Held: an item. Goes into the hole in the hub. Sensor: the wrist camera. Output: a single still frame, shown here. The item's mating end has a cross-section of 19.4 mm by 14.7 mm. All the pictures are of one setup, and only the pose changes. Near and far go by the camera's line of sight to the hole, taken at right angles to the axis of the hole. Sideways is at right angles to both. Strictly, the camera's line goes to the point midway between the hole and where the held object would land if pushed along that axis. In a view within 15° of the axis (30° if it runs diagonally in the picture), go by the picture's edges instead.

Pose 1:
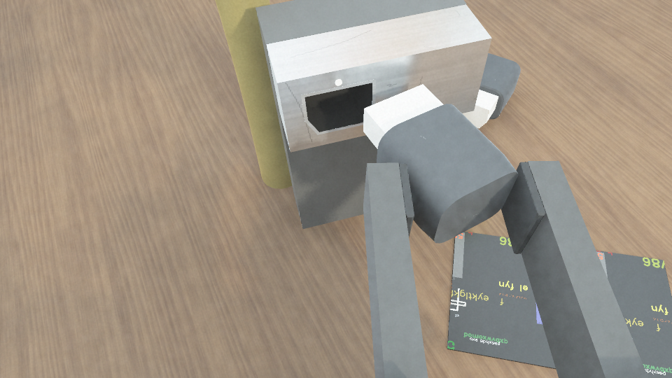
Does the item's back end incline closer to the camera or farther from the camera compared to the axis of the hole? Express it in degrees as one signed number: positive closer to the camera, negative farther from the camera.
-5.3
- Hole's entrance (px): (340, 109)
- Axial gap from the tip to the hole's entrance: 8 mm

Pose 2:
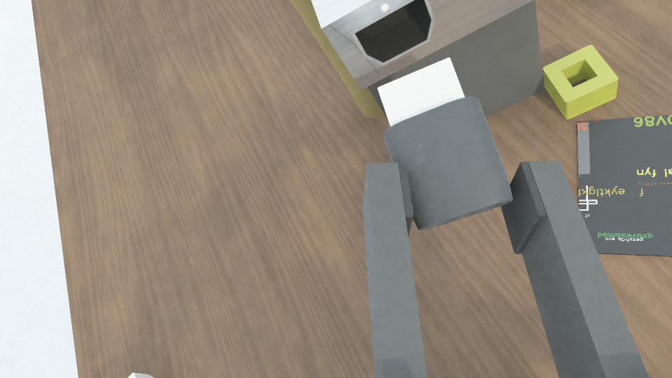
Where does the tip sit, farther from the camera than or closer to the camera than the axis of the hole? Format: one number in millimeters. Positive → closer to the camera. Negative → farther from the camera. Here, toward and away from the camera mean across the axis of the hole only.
-4
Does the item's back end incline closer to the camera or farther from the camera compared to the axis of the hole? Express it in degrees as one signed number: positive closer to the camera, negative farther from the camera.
-20.4
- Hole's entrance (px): (396, 33)
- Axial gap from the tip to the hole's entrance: 15 mm

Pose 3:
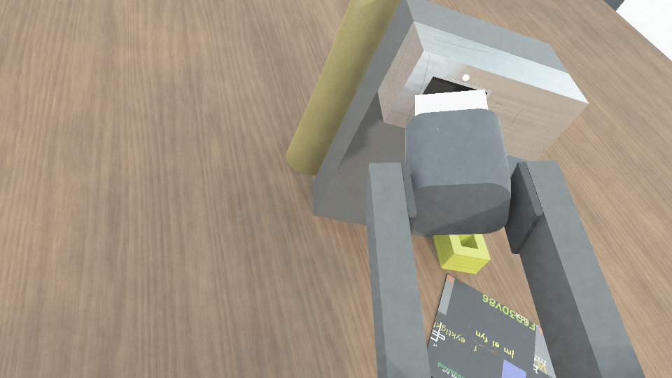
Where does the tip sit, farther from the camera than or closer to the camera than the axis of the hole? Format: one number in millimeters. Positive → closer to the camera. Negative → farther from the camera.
7
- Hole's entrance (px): (448, 103)
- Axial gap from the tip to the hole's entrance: 12 mm
